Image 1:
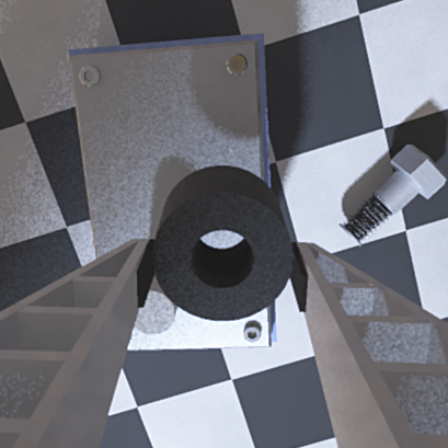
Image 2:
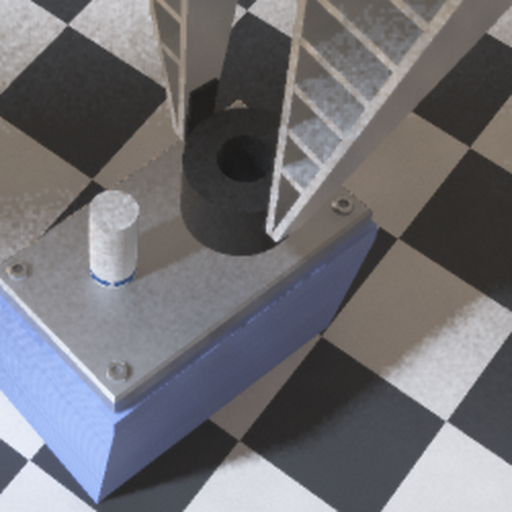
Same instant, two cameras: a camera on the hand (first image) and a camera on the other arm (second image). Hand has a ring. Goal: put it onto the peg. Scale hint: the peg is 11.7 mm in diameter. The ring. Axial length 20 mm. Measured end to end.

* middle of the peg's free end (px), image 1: (151,313)
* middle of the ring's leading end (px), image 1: (221,223)
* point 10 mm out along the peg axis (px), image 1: (143,332)
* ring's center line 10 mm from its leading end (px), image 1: (222,240)
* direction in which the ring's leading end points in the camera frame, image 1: [0.04, -0.35, 0.94]
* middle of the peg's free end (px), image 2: (113,210)
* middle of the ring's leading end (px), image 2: (239,205)
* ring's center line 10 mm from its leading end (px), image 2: (242,182)
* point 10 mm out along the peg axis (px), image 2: (113,184)
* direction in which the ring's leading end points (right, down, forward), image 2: [0.11, 0.44, 0.89]
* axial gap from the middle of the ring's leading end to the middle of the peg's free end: 1.4 mm
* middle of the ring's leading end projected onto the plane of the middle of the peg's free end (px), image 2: (238,209)
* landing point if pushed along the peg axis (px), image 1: (222,221)
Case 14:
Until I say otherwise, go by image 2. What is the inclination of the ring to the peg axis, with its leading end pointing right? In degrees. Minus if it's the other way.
1
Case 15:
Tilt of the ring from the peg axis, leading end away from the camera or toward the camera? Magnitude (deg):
5° away
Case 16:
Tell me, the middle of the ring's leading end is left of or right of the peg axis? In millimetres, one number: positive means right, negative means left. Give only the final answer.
29.1
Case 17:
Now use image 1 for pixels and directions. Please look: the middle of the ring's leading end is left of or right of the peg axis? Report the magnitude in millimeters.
9.7 mm right
